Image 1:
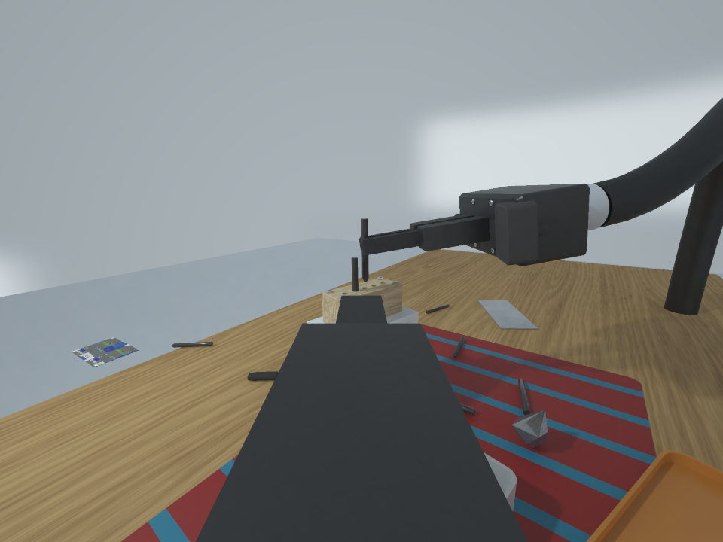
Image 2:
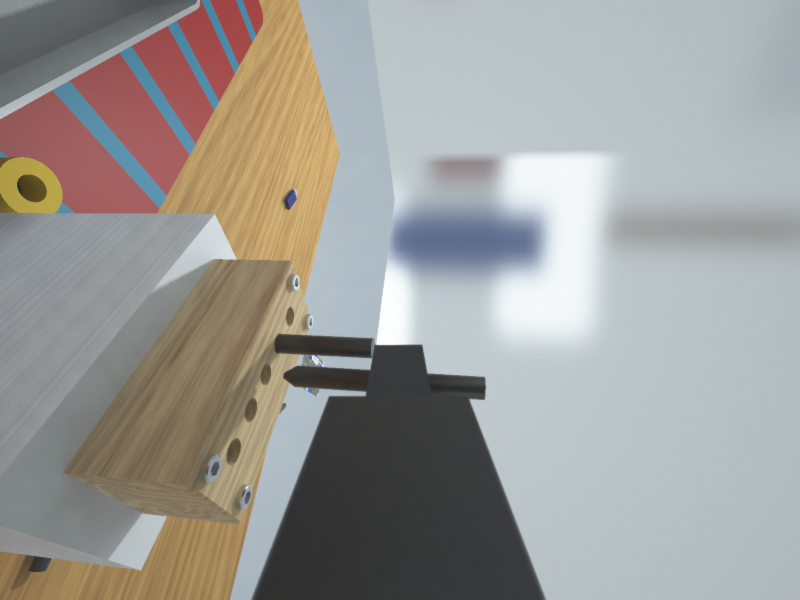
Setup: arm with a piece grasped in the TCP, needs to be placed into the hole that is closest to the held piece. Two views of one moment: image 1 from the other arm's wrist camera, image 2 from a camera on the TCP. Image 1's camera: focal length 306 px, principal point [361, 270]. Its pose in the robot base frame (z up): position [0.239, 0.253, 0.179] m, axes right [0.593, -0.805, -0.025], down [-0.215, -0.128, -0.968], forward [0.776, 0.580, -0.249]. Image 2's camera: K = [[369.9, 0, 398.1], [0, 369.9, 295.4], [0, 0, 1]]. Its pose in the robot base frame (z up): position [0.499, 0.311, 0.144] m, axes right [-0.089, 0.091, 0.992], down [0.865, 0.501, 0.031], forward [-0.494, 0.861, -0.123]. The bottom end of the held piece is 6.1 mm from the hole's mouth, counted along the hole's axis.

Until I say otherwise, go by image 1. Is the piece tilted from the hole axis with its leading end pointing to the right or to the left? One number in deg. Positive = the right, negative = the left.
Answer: -0.4
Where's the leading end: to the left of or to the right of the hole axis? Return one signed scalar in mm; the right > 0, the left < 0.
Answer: 0
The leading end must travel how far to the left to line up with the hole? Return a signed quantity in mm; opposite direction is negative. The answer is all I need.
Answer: 0
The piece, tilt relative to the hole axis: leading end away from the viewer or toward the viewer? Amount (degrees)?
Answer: Toward, 0.1 degrees
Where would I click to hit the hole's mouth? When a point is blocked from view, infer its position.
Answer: [365, 288]
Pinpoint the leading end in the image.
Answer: [365, 282]
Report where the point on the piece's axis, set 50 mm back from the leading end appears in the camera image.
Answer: [364, 229]
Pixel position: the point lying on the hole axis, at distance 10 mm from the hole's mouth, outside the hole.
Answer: [365, 278]
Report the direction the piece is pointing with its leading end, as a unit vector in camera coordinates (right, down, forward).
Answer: [0.02, 0.97, 0.25]
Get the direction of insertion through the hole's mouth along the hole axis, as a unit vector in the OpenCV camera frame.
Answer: [0.03, 0.97, 0.25]
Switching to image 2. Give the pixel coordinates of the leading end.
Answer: [284, 375]
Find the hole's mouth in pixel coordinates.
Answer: [266, 374]
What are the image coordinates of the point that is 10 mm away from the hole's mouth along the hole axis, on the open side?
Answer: [297, 376]
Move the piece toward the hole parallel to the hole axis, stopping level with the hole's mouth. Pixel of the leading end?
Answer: [265, 374]
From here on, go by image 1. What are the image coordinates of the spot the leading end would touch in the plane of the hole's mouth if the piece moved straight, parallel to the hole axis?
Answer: [365, 288]
